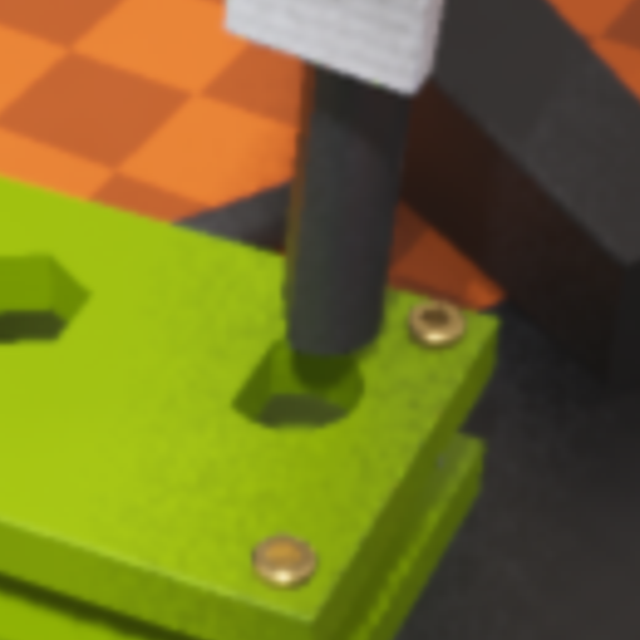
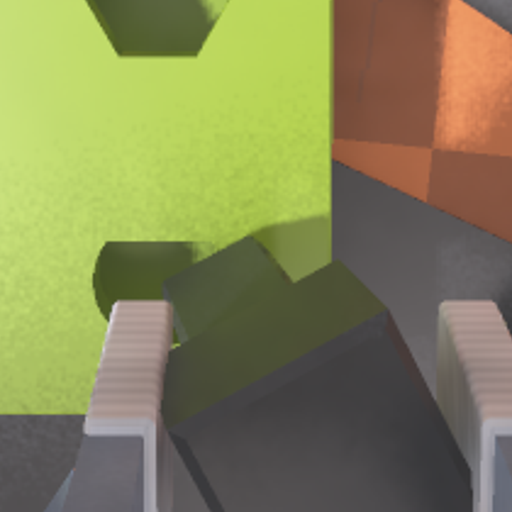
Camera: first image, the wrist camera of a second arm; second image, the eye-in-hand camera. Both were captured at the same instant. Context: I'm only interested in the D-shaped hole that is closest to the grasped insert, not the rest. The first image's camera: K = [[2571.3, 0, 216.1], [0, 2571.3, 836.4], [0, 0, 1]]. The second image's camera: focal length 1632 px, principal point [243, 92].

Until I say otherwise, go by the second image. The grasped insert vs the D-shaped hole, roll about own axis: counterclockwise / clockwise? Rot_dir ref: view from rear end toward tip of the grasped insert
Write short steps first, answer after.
Across its tip, its midline runs from [172, 312] to [268, 259]
Matched to the D-shaped hole, that would run from [166, 287] to [274, 284]
So it's rolled about 27° counterclockwise
So: Counterclockwise

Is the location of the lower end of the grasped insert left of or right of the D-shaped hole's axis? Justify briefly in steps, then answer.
Tip at [220, 285], D-shaped hole at [159, 281]
Gap along the axis ≈ 2.7 mm
Pushed straight in, it lands at [221, 280]
Its miss has a component of 62.0 px right
Scale that way ≈ 8.57 px/mm
Offset = 62.0 / 8.57 = 7.2 mm
So: Right

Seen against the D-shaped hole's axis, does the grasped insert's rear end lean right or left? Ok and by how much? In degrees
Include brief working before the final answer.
Tip at [220, 285]
50 mm back along its center line: [299, 418]
If it were straight, that would be at [212, 420]
The difference has a component of 87.4 px right
At about 11.8 px/mm, that's 87.4 / 11.8 = 7.4 mm
Its rear end leans asin(7.4 / 50) = 9° that way, so its tip points left
So: Right, 9°

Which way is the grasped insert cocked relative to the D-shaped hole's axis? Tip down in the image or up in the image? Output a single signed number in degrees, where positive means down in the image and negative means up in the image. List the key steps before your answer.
Tip at [220, 285]
50 mm back along its center line: [299, 418]
If it were straight, that would be at [212, 420]
The difference has a component of 0.1 px up in the image
At about 11.47 px/mm, that's 0.1 / 11.47 = 0.0 mm
Its rear end leans asin(0.0 / 50) = 0° that way
So: 0
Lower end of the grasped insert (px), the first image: [319, 324]
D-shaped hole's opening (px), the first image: [293, 383]
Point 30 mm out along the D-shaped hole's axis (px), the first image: [302, 147]
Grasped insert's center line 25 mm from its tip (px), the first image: [342, 111]
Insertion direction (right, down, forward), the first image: [-0.01, 0.64, 0.76]
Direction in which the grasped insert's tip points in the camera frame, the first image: [-0.07, 0.74, 0.67]
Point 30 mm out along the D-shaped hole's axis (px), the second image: [143, 350]
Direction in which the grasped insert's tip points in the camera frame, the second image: [-0.15, -0.11, 0.98]
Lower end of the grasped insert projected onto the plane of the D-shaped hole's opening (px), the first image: [318, 344]

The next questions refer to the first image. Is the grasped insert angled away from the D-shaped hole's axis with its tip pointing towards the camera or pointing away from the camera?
Towards

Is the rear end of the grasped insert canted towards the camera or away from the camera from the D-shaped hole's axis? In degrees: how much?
Away, 8°

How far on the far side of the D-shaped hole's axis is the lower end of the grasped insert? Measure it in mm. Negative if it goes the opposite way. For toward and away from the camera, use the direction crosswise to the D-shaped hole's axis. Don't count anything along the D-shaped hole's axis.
+6.8

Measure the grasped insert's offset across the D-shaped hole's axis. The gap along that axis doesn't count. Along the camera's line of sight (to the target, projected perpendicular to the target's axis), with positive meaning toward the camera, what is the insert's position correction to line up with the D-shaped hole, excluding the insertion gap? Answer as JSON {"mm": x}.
{"mm": 6.8}
